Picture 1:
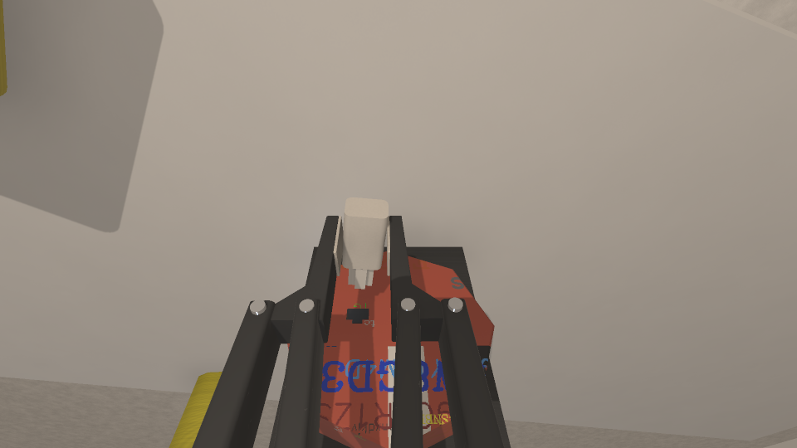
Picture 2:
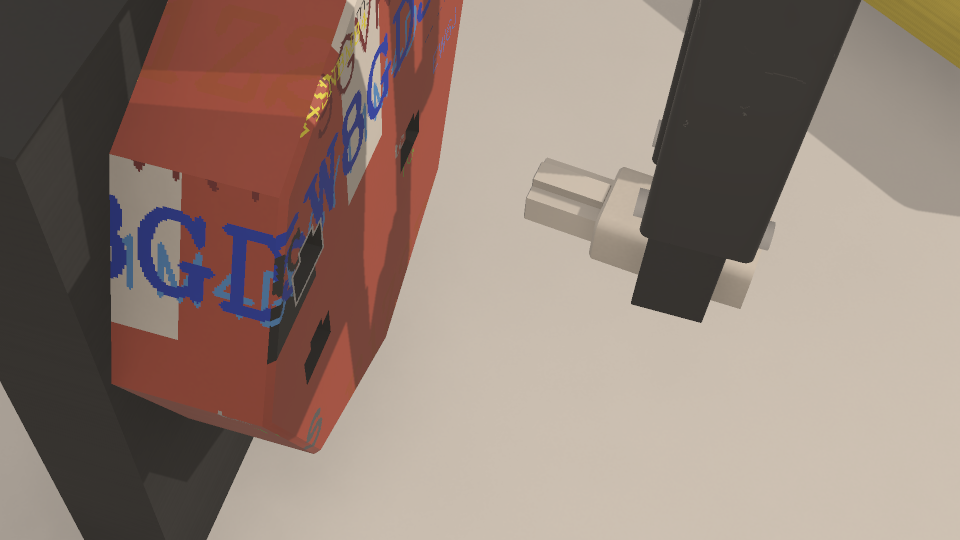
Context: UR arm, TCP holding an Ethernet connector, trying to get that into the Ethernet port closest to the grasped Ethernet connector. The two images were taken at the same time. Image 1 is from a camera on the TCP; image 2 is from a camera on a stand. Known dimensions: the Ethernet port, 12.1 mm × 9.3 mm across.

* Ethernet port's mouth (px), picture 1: (357, 314)
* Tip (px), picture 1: (360, 280)
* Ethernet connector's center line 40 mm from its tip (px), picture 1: (365, 219)
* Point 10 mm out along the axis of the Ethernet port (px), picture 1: (356, 303)
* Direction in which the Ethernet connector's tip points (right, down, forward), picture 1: [-0.13, 0.74, 0.66]
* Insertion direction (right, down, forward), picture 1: [-0.02, 0.74, 0.67]
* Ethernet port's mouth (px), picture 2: (409, 140)
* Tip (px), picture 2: (534, 187)
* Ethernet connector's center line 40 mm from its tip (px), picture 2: (724, 252)
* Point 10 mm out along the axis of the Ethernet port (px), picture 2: (456, 152)
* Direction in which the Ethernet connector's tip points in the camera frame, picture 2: [-0.93, -0.33, 0.18]
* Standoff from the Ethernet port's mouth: 27.4 mm
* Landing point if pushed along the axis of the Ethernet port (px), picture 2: (405, 155)
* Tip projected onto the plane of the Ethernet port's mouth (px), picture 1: (362, 311)

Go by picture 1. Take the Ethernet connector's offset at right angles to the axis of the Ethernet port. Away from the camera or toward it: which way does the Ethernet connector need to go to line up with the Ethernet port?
toward

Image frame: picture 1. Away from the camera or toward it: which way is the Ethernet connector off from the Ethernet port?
away

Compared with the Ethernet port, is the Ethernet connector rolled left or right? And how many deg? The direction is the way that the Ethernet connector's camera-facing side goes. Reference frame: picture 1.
Right, 1°

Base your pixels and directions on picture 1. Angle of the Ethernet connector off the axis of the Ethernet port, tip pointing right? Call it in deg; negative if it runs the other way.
-6

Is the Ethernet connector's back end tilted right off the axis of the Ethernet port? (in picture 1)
Yes
